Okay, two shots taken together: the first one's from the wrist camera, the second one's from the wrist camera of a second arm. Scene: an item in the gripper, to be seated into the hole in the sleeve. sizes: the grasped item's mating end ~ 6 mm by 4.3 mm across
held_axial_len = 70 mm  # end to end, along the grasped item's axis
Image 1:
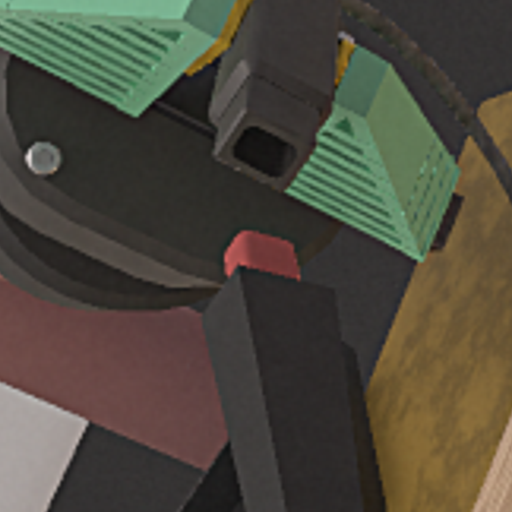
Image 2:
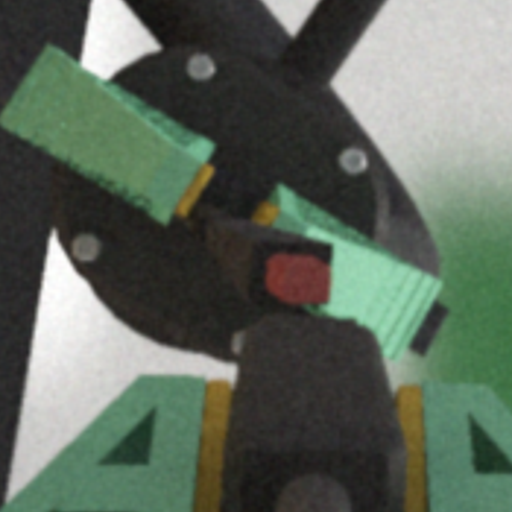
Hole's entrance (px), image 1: (264, 152)
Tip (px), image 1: (258, 250)
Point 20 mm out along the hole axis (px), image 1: (247, 261)
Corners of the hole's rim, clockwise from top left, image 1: (249, 121), (302, 149), (280, 181), (227, 154)
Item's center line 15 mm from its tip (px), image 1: (280, 373)
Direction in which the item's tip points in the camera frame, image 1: [-0.22, -0.66, 0.72]
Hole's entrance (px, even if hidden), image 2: (308, 354)
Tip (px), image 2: (307, 283)
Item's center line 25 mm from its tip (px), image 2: (255, 251)
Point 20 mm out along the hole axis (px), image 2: (306, 306)
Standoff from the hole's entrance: 0.021 m
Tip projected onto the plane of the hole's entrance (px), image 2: (309, 330)
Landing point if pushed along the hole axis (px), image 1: (275, 137)
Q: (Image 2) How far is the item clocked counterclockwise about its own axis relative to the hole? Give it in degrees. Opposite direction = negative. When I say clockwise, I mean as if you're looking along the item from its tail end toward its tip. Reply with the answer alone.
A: 2
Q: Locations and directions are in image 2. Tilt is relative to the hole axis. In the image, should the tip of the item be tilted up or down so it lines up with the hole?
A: down
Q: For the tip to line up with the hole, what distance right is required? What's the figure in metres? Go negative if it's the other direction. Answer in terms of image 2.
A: 0.000
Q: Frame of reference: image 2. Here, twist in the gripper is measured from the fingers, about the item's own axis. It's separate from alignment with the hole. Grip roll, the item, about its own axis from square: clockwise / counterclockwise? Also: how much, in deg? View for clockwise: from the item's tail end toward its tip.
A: 28° clockwise
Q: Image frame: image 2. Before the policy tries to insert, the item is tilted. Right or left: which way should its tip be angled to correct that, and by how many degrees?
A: Left, 15 degrees
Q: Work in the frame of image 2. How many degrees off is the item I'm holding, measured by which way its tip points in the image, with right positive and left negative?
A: 15°
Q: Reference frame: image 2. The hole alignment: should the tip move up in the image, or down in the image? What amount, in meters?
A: 0.002 m down
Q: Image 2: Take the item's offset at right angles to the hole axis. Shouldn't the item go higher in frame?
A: No
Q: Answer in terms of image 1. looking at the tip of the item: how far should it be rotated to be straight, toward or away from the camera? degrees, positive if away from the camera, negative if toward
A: +8°
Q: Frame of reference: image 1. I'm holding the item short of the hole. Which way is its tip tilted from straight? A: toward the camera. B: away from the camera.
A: A
